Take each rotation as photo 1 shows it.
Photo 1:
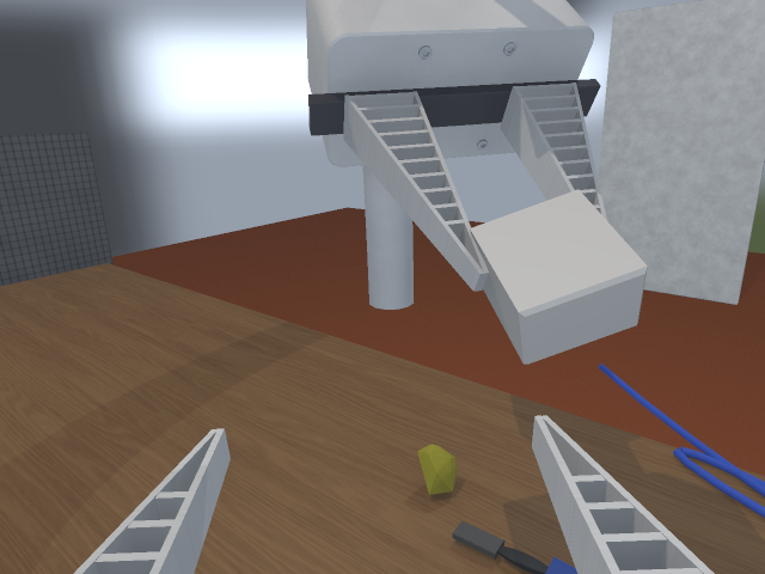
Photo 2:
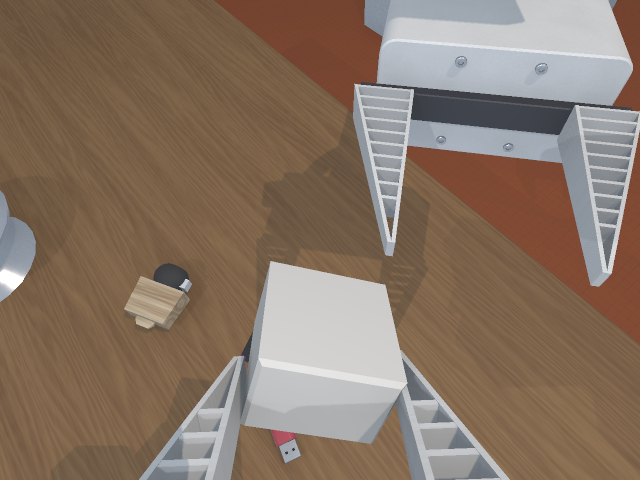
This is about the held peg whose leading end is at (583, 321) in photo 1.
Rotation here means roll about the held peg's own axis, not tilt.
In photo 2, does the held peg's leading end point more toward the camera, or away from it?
Away

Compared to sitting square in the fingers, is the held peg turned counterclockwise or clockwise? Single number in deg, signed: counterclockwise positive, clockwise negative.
18
